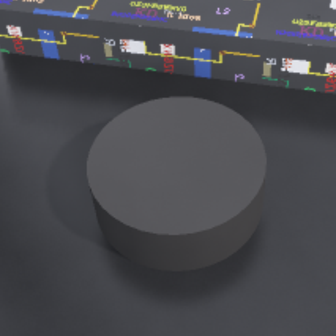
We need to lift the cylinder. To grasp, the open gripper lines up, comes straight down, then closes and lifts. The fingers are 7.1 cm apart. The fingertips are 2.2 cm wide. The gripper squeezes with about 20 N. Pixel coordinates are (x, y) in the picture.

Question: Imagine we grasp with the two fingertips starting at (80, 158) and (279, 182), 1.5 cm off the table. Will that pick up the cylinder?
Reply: Yes
